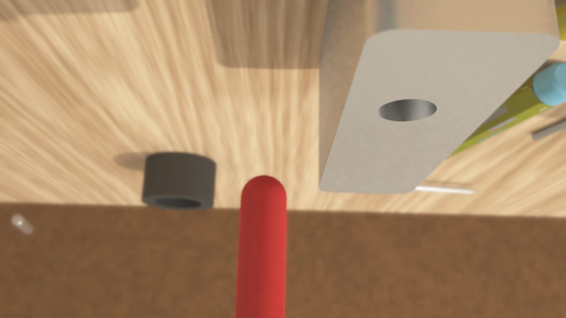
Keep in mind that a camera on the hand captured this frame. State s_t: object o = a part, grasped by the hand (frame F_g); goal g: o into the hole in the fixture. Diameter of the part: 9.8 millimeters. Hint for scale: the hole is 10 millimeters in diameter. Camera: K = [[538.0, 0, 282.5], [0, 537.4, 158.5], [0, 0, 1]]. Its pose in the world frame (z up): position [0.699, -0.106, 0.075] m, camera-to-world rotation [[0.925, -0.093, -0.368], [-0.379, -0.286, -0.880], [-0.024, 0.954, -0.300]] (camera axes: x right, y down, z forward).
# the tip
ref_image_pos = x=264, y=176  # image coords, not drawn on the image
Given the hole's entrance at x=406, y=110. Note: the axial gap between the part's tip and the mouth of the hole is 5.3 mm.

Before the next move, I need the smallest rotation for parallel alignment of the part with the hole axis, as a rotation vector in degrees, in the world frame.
[0, 0, 0]

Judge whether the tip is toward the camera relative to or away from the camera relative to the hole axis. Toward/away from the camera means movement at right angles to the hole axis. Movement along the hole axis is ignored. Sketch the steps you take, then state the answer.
Tip at x=264, y=176, hole at x=406, y=110
Gap along the axis ≈ 5.3 mm
Pushed straight in, it lands at x=265, y=152
Its miss has a component of 40.9 px away from the camera
Scale that way ≈ 1.77 px/mm
Offset = 40.9 / 1.77 = 23.1 mm
Answer: away

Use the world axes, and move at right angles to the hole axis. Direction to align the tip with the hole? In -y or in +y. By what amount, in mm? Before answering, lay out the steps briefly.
Move right ≈ 27.1 mm, along [0.95, -0.30, 0.00]
Move away from the camera ≈ -23.1 mm, along [-0.30, -0.95, 0.00]
y: 27.1 × -0.3 + -23.1 × -0.95 = 13.8 mm
Answer: +y, 13.8 mm

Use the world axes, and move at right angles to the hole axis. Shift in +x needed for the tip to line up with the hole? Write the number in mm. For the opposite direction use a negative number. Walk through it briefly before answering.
Move right ≈ 27.1 mm, along [0.95, -0.30, 0.00]
Move away from the camera ≈ -23.1 mm, along [-0.30, -0.95, 0.00]
x: 27.1 × 0.95 + -23.1 × -0.3 = 32.7 mm
Answer: 32.7

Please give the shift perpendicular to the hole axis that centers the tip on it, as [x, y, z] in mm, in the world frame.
[32.8, 13.8, 0.0]

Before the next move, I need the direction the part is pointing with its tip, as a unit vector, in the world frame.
[0.00, 0.00, -1.00]
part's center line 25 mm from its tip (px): x=260, y=296
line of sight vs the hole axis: 68 degrees
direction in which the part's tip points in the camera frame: [0.02, -0.95, 0.30]
